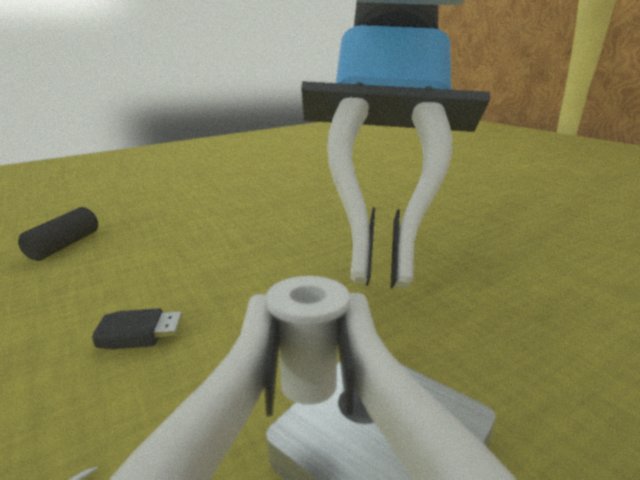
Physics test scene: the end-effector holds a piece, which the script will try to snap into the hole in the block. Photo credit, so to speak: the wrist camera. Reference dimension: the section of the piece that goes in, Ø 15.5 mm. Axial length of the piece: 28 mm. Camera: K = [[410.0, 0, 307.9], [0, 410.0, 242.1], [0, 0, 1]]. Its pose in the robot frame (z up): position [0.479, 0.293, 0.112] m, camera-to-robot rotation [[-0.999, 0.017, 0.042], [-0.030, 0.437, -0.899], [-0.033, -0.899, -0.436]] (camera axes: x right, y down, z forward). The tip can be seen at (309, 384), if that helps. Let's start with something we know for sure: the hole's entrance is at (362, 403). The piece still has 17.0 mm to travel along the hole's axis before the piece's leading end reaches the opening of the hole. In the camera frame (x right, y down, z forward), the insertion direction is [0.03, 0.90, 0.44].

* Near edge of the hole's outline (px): (364, 424)
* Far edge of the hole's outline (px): (361, 384)
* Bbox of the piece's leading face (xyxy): [281, 366, 336, 404]
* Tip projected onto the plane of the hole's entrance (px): (310, 427)
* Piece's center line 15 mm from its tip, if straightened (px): (307, 341)

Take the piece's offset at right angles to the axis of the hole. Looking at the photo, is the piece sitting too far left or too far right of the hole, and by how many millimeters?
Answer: Too far left, 15.9 mm

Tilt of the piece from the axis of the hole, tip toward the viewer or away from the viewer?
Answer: Toward

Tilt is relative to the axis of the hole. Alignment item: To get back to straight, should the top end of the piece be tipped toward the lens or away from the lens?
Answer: The top end should be tipped 4° toward the lens.

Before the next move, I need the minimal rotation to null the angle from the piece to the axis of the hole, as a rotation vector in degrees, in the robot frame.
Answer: [-4, 1, 0]

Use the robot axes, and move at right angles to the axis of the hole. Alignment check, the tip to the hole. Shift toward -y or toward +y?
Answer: -y

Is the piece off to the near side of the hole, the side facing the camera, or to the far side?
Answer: near

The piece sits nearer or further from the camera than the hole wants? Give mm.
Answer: Nearer, 9.4 mm.

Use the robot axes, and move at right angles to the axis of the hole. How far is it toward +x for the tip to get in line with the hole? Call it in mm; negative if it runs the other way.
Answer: -16.1

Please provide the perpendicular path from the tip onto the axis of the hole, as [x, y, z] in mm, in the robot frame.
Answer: [-16.1, -8.9, 0.0]

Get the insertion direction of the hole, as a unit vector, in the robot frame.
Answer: [0.00, 0.00, -1.00]
